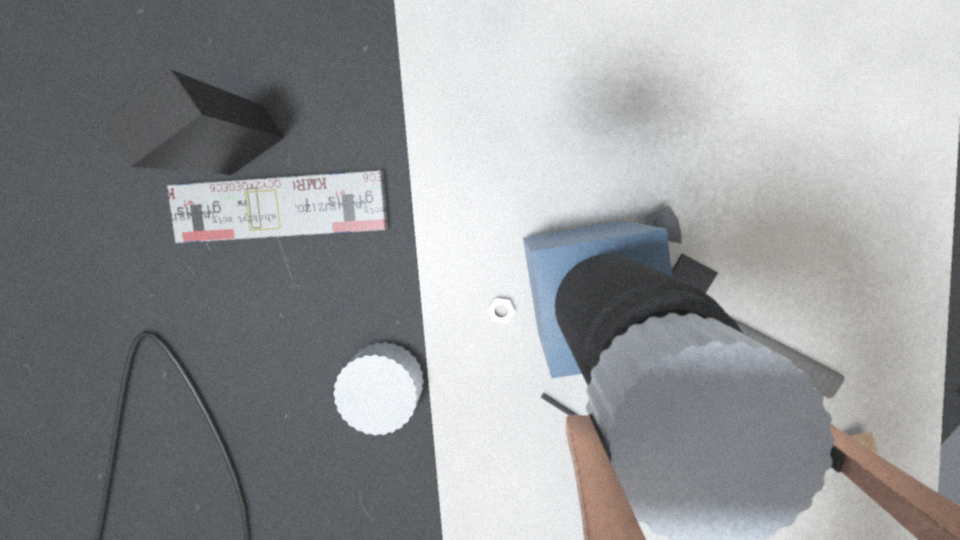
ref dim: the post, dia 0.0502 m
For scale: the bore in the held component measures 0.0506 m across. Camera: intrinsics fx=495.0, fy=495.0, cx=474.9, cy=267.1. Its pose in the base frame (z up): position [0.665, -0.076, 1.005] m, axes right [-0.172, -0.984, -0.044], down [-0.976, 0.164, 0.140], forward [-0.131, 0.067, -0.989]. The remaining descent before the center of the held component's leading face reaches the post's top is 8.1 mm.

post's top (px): (673, 370)
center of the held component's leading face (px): (676, 401)
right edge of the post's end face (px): (749, 372)
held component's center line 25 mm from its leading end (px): (711, 439)
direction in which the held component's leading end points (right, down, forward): [0.04, -0.14, 0.99]
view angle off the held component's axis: 29 deg
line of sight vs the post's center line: 27 deg
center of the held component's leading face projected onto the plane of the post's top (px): (667, 391)
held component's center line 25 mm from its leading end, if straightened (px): (710, 440)

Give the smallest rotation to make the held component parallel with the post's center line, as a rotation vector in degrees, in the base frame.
[0, 0, 0]

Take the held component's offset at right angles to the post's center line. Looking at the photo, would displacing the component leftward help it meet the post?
No

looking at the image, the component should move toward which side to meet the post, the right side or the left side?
the right side

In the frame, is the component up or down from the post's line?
It's down from the line in the frame.

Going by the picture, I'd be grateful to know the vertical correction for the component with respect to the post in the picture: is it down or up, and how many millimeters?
Up, 6.9 mm

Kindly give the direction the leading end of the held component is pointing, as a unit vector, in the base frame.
[0.00, 0.00, -1.00]

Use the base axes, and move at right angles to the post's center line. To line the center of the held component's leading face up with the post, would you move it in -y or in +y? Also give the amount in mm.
-y, 2.8 mm

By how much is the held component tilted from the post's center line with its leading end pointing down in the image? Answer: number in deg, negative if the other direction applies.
0

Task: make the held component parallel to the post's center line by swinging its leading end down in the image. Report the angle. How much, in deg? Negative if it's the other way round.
0

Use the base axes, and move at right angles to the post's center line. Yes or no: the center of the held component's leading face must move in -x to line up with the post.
no
